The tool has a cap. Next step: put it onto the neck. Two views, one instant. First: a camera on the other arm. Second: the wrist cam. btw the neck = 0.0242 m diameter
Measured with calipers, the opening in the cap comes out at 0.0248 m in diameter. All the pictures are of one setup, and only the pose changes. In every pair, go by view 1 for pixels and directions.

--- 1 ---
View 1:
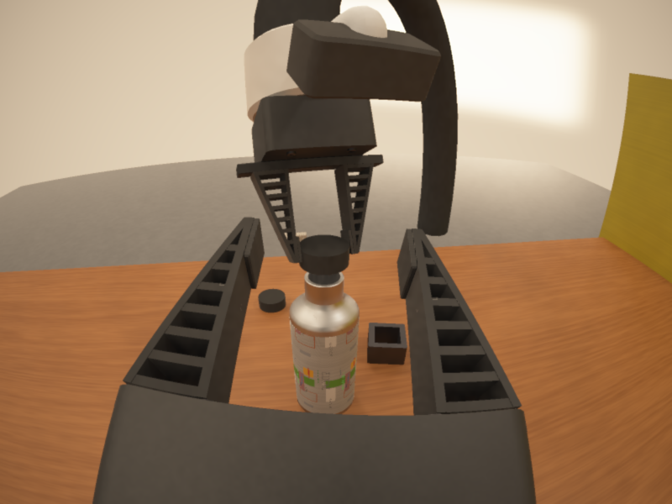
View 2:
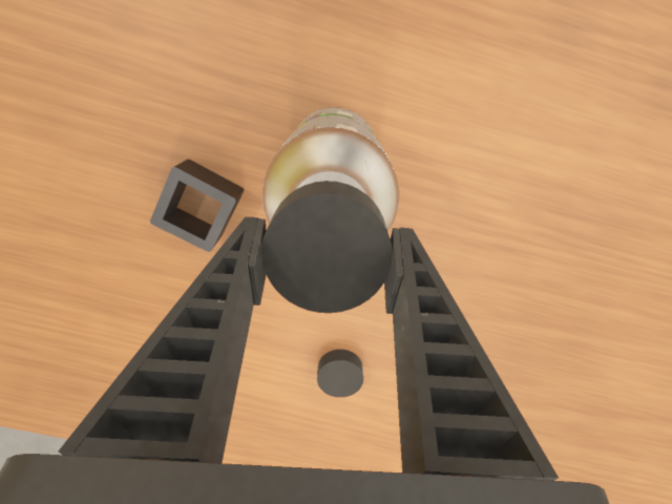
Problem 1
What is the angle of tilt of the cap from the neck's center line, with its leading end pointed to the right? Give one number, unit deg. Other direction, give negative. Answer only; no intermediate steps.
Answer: 0
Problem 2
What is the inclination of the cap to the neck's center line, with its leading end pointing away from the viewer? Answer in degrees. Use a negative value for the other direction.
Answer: 0
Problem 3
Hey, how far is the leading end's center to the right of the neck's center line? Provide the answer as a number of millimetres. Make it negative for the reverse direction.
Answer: 0.0
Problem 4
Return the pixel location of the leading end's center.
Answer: (324, 262)
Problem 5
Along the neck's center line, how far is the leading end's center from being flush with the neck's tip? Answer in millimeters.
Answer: 9.2 mm

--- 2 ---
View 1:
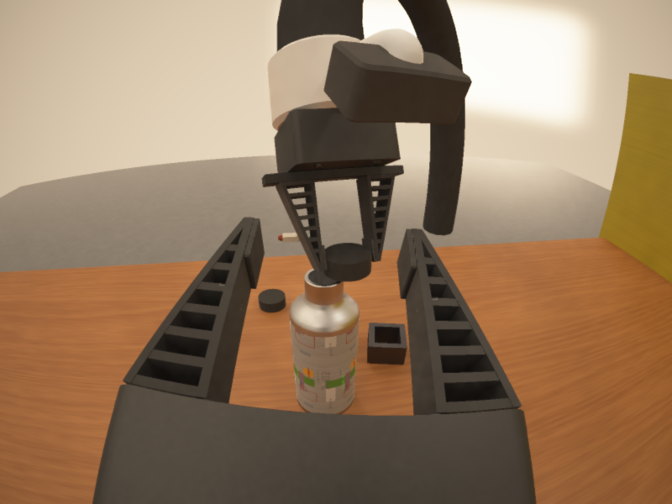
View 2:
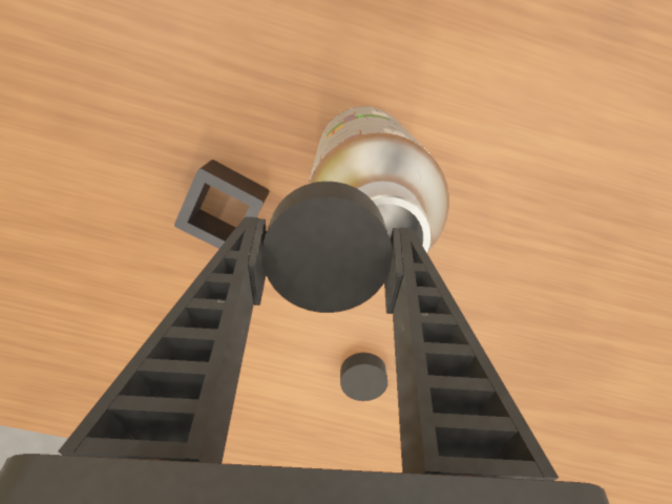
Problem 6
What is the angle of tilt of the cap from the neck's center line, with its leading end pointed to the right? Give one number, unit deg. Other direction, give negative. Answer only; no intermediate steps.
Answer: +2
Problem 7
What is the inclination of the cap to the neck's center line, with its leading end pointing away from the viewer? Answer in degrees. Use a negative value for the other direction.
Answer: -1
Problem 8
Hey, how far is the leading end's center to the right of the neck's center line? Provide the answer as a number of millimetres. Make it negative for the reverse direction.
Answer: +14.2
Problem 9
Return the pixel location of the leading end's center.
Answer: (347, 269)
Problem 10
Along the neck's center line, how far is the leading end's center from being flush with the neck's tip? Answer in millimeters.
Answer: 1.7 mm

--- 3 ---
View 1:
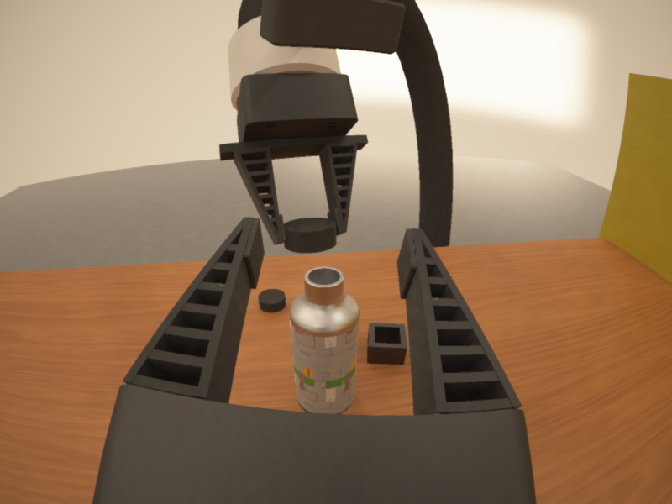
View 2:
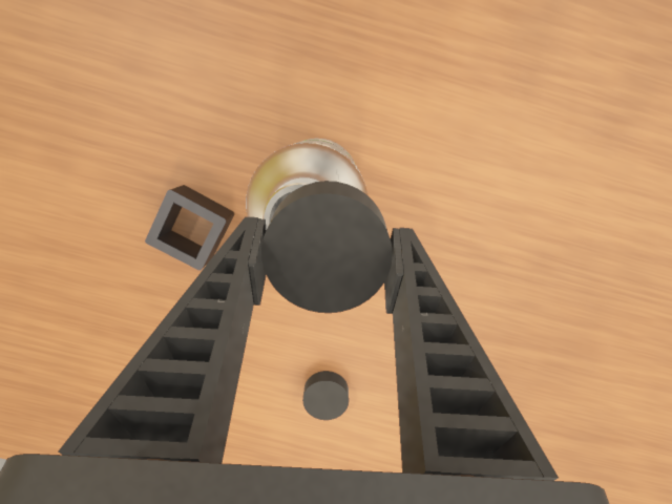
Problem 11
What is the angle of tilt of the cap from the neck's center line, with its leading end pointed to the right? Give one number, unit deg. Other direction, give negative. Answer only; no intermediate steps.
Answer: +2
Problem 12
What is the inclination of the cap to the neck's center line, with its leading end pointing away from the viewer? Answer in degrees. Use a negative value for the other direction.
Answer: -6
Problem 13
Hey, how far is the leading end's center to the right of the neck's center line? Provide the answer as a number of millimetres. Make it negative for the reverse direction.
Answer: -7.8
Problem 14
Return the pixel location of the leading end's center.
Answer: (310, 244)
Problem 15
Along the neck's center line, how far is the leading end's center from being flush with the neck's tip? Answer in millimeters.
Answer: 23.5 mm

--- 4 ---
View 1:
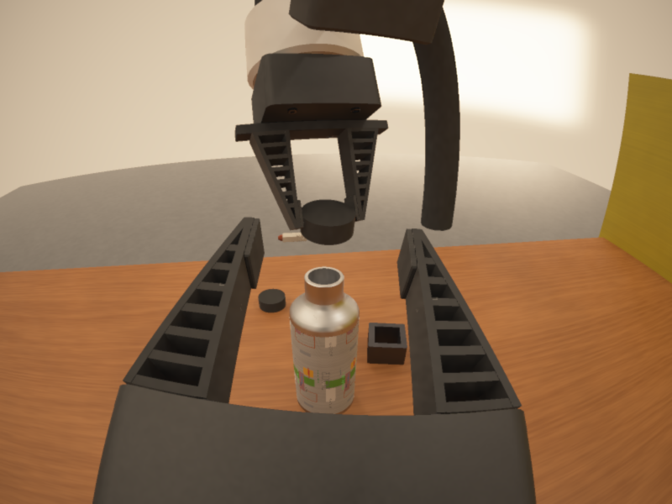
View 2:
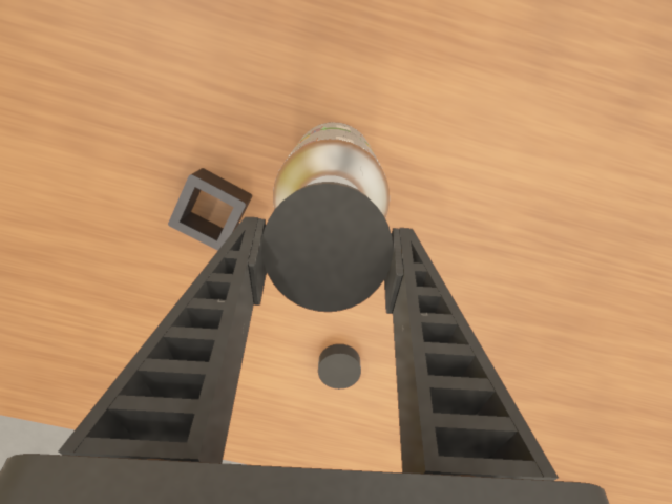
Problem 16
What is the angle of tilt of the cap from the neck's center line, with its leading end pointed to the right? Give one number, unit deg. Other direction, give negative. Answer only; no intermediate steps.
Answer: -3
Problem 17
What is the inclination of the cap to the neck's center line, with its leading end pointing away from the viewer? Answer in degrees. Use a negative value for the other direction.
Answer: +9
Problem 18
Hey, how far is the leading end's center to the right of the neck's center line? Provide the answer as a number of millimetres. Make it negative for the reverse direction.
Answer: +1.6
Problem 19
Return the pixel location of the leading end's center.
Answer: (326, 230)
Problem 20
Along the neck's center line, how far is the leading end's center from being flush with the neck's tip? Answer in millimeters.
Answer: 31.9 mm

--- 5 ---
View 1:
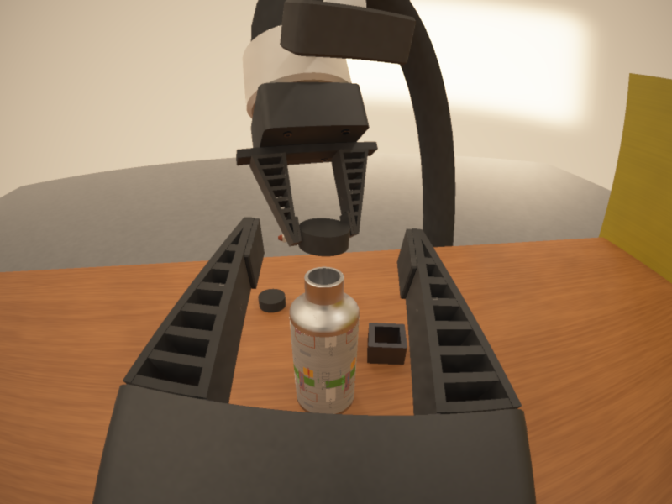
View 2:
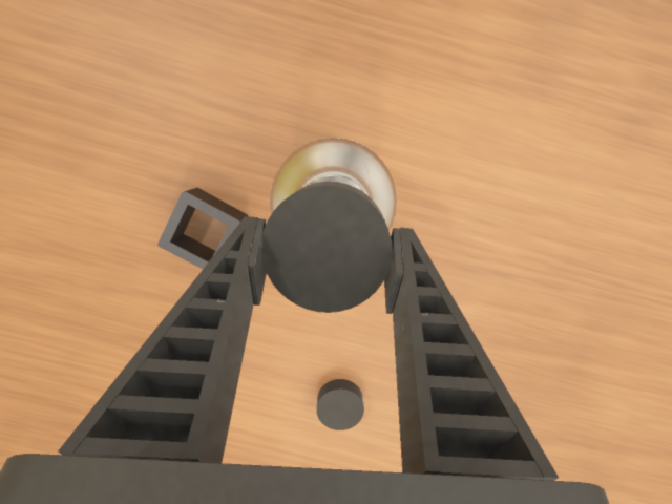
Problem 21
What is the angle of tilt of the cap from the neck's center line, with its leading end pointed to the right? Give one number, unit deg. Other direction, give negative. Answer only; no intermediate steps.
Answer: -3
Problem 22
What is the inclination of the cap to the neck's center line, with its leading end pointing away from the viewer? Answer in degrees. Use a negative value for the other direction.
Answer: -1
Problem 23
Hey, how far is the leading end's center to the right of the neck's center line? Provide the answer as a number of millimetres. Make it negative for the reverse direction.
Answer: -0.3
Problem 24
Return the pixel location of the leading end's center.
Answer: (323, 245)
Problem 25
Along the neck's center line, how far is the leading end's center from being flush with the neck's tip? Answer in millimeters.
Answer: 19.1 mm

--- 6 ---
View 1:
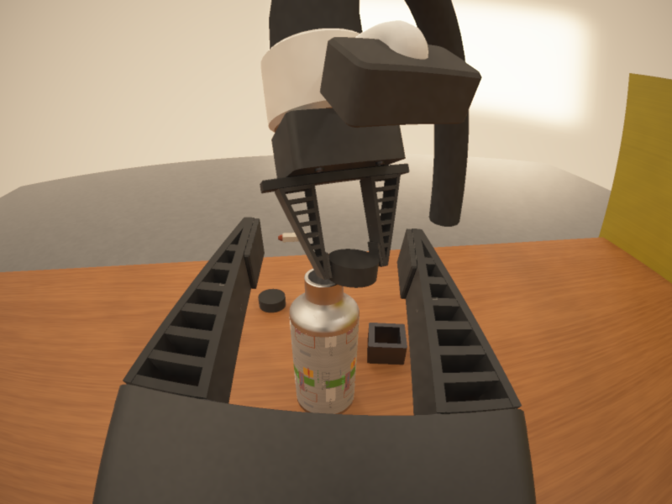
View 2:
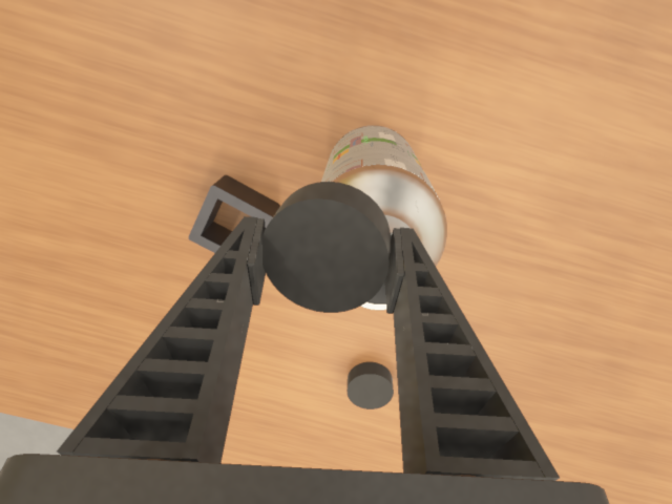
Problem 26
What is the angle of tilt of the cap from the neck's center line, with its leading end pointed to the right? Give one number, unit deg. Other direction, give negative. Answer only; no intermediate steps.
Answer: -3
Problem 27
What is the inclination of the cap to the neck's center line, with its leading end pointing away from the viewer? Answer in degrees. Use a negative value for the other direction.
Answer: -5
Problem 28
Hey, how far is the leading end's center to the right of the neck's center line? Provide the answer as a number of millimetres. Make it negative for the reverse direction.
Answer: +16.5
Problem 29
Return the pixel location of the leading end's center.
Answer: (351, 276)
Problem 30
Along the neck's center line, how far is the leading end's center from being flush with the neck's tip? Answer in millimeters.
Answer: 3.0 mm
